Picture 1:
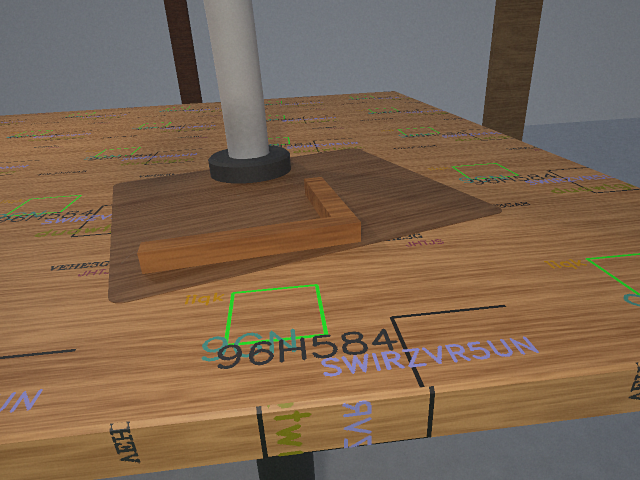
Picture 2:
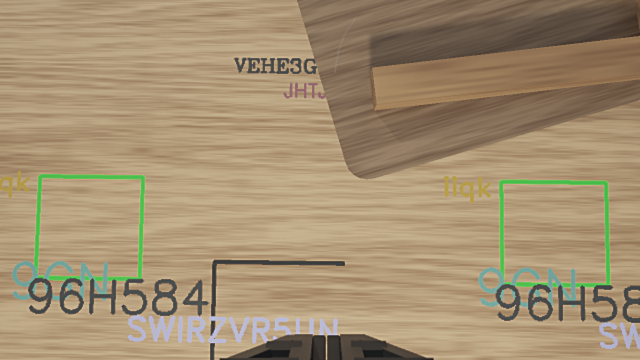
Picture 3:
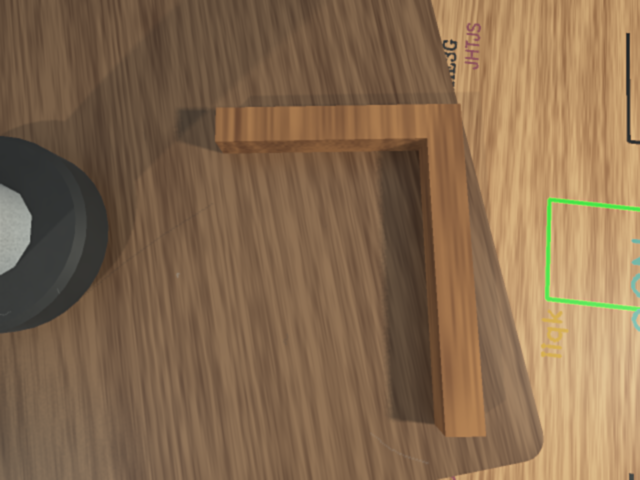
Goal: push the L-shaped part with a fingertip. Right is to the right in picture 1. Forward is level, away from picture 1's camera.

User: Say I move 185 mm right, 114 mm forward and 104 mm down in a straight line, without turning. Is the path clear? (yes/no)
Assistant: yes
